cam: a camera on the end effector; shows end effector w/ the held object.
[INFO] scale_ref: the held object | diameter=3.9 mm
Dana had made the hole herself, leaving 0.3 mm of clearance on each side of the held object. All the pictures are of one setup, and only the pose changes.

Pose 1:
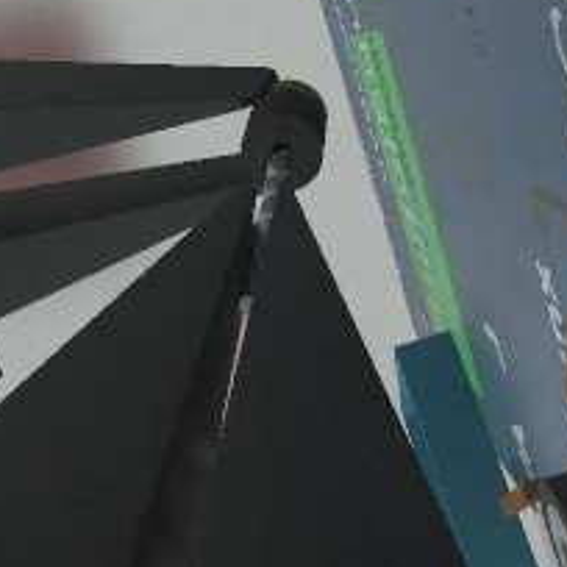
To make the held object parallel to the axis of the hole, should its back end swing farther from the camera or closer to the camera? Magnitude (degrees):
0.0°
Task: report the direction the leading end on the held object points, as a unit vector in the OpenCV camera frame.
[0.07, -0.39, 0.92]

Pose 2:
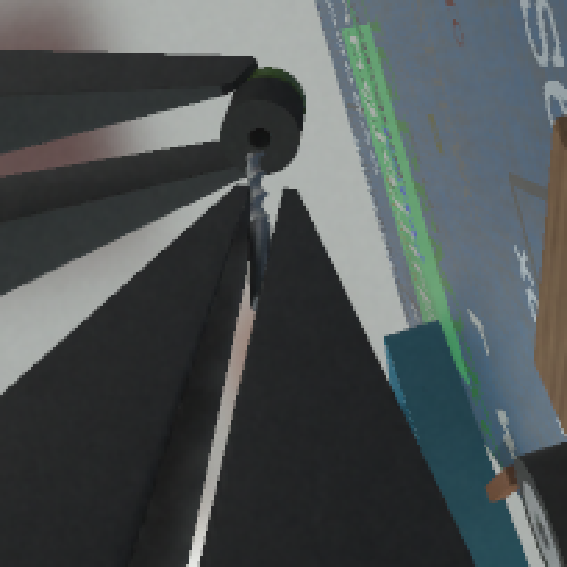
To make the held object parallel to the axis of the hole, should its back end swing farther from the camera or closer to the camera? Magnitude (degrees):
1.9° farther
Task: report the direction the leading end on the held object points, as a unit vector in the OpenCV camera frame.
[-0.05, -0.39, 0.92]

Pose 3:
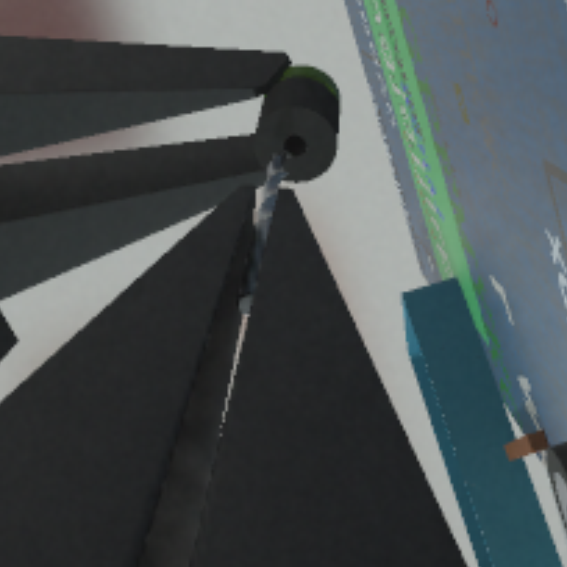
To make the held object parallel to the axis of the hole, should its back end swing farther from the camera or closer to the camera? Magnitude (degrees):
4.3° farther
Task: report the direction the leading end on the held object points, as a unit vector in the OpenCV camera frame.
[0.07, -0.39, 0.92]

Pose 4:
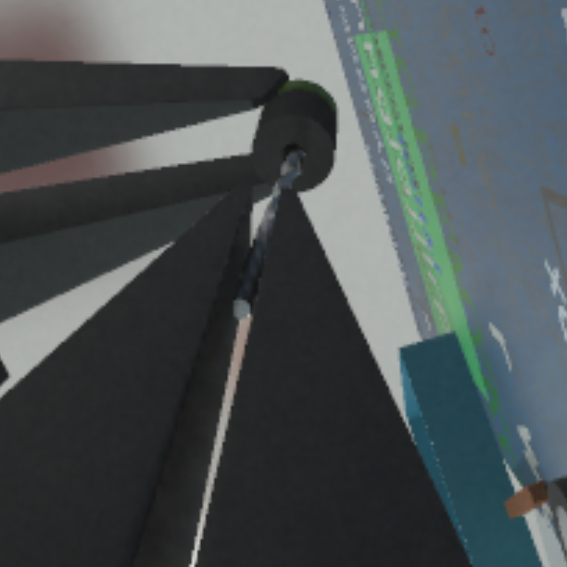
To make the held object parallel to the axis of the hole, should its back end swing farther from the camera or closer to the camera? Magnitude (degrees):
2.2° closer
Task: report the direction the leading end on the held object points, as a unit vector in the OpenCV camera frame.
[0.15, -0.41, 0.90]

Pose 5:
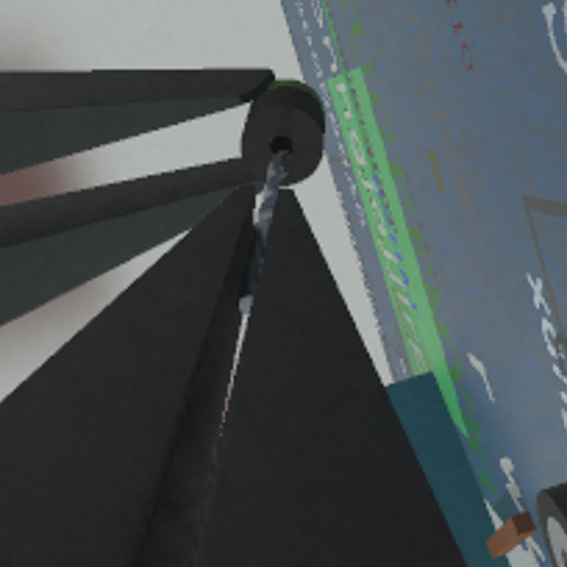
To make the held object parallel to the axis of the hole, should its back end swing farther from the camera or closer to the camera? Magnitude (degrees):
4.1° closer
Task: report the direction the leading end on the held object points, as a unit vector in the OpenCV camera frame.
[0.07, -0.39, 0.92]

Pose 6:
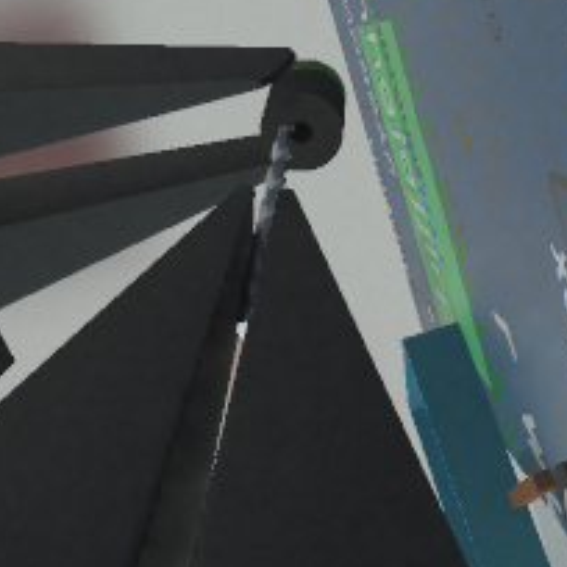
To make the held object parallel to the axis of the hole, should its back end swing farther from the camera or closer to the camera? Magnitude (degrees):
10.2° closer
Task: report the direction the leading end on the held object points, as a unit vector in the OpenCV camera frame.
[0.09, -0.54, 0.83]

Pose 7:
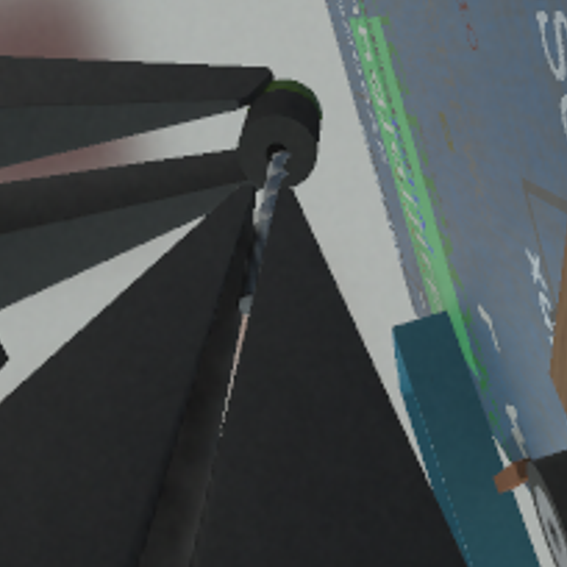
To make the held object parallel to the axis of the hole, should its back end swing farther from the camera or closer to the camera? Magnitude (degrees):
1.5° farther
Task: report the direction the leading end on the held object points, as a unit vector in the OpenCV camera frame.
[0.07, -0.39, 0.92]

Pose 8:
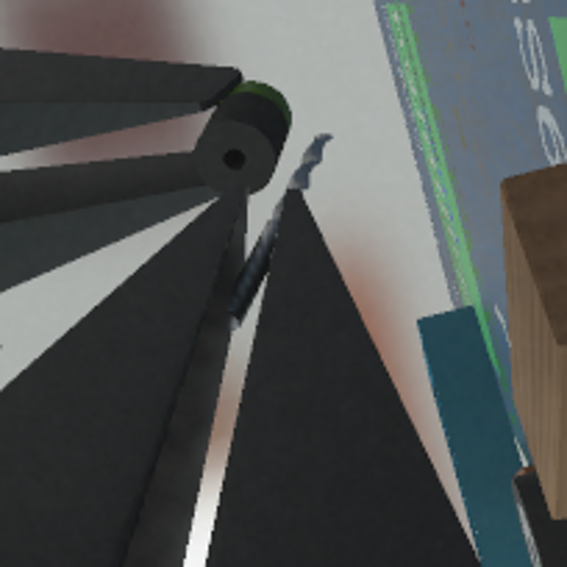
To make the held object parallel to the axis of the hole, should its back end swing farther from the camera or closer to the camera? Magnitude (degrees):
6.8° closer
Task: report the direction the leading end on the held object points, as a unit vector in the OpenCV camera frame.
[0.26, -0.50, 0.83]
